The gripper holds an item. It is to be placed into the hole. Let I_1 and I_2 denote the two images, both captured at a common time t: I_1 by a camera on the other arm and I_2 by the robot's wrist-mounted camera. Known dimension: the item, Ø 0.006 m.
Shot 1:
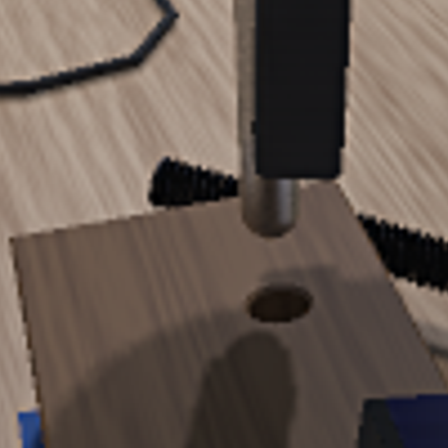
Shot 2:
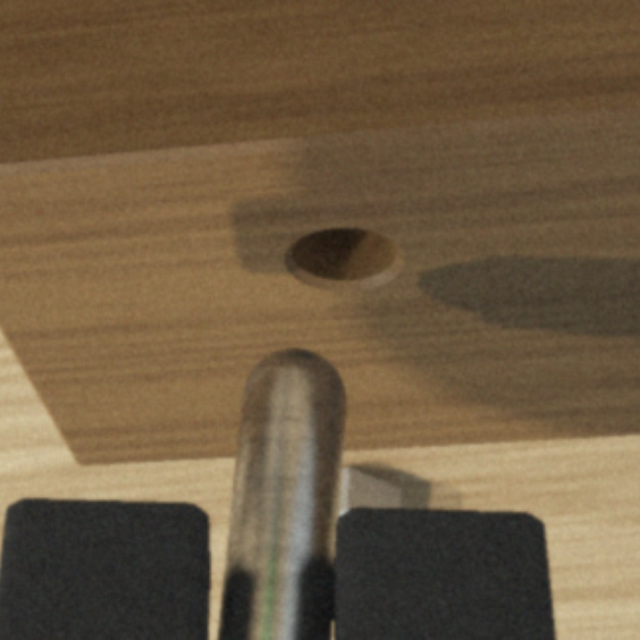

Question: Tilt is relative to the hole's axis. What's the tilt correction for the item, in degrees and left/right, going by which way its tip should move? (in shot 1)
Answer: 3° right
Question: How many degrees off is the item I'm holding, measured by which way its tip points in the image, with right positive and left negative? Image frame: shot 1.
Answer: -3°
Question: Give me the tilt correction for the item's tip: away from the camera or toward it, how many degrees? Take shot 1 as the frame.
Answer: Away from the camera, 4°
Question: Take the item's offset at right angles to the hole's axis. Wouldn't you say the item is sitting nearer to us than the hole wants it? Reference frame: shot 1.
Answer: No
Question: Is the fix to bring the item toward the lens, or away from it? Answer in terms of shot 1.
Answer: Toward the lens, 2.7 mm.
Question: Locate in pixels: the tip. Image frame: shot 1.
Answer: (270, 235)
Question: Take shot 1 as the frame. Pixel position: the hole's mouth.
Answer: (278, 303)
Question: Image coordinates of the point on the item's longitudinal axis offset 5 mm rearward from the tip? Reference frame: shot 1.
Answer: (269, 189)
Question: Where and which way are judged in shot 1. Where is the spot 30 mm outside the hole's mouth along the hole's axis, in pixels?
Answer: (254, 29)
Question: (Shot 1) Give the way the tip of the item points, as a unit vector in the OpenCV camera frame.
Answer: [0.11, 0.90, 0.43]
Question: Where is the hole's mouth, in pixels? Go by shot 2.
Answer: (344, 260)
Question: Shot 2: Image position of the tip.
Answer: (298, 356)
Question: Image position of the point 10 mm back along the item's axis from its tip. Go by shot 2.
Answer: (284, 512)
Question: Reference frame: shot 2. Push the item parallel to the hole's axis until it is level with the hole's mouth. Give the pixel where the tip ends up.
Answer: (298, 261)
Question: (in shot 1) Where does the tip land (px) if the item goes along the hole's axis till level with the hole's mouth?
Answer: (275, 289)
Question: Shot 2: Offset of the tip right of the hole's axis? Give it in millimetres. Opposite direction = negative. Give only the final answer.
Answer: -2.7
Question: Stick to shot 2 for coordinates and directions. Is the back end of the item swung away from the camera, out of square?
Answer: No
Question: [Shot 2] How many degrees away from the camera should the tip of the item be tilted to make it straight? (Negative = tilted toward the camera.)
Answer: -4°
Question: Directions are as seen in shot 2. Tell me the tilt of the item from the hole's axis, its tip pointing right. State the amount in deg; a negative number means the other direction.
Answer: +4
